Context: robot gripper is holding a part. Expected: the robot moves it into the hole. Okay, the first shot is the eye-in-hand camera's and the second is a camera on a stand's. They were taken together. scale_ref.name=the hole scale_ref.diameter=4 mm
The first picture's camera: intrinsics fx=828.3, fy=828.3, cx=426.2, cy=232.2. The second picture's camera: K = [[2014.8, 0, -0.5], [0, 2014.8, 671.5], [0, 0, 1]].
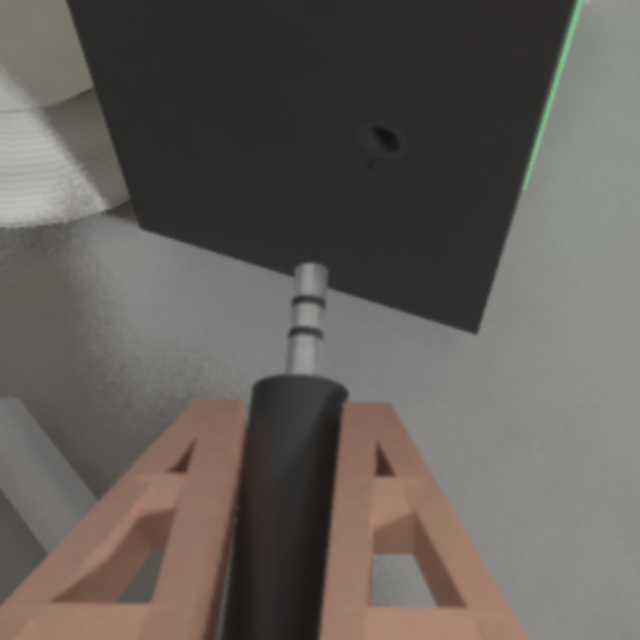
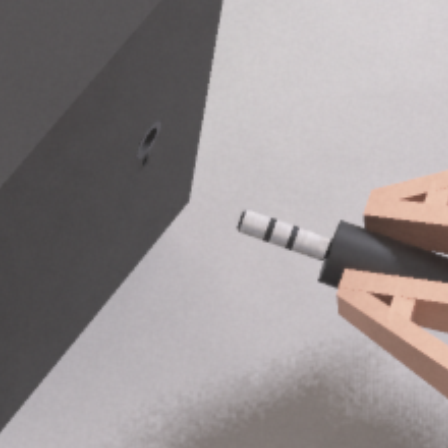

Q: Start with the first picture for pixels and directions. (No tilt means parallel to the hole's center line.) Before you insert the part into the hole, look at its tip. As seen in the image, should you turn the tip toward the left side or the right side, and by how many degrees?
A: The right side, 18 degrees
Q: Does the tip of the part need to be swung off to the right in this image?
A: Yes.
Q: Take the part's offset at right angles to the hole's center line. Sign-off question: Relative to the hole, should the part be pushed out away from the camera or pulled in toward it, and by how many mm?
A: In toward the camera, 3.0 mm
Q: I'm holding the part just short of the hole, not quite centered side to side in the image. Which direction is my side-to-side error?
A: Leftward.
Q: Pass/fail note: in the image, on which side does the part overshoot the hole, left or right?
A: Left
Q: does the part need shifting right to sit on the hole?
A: yes
